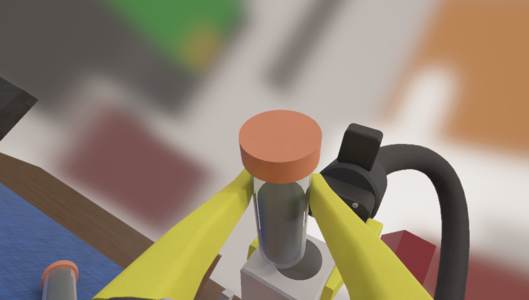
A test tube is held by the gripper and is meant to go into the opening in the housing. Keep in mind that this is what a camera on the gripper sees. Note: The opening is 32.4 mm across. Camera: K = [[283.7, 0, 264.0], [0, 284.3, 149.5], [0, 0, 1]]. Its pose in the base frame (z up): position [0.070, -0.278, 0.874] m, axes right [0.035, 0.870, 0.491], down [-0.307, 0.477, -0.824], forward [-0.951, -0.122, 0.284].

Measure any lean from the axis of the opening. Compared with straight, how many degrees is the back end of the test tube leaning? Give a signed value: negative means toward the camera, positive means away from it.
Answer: -8°

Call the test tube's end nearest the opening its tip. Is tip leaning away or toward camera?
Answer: away

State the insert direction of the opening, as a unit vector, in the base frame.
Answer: [-0.79, 0.31, -0.53]

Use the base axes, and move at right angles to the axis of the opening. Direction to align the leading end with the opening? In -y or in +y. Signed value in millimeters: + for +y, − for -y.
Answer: 9

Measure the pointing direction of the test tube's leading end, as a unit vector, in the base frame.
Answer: [-0.86, 0.32, -0.40]

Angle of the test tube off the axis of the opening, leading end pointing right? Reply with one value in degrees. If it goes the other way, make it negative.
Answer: 3

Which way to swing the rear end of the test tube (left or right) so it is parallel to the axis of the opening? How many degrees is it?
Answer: right, 3 degrees

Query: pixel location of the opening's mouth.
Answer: (297, 256)

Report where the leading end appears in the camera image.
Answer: (282, 246)

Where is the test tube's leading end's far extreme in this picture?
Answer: (284, 229)

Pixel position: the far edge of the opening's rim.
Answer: (298, 236)

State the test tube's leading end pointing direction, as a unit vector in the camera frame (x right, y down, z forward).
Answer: [0.05, 0.74, 0.67]

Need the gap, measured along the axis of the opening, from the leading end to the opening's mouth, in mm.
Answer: 9 mm

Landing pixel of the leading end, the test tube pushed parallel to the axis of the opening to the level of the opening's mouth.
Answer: (281, 255)

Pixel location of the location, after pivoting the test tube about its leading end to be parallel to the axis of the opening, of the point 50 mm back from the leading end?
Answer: (287, 187)

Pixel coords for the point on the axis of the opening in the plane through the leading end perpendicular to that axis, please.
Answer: (298, 247)
